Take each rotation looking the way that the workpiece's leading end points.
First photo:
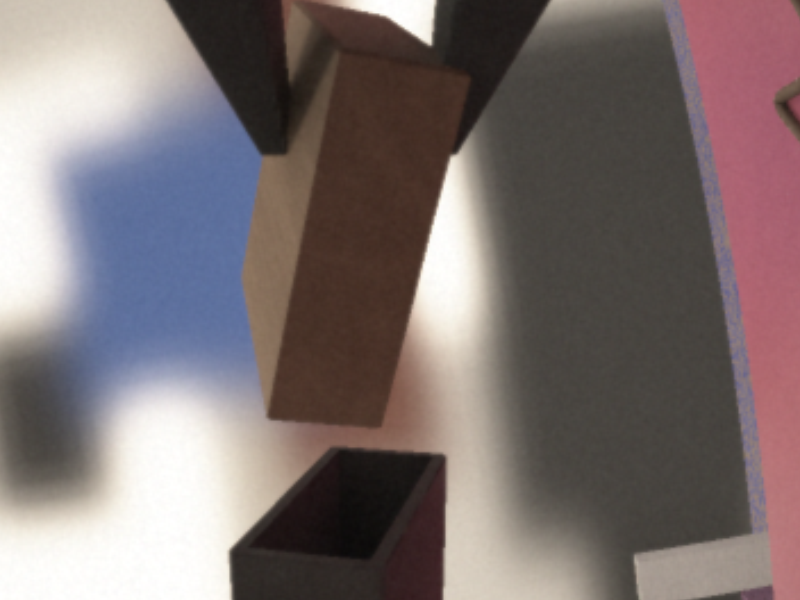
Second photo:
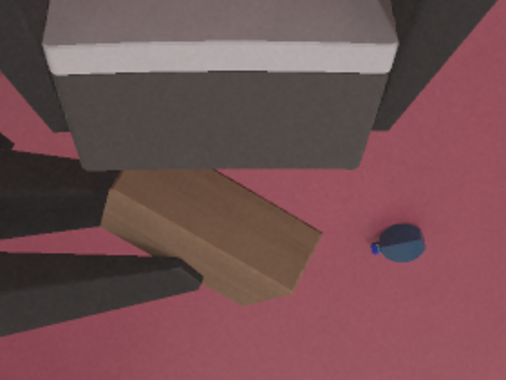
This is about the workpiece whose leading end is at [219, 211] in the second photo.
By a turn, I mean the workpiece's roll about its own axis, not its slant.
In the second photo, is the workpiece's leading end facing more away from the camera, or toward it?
Toward

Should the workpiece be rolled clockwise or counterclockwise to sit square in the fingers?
Clockwise

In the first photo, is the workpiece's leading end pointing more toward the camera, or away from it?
Away
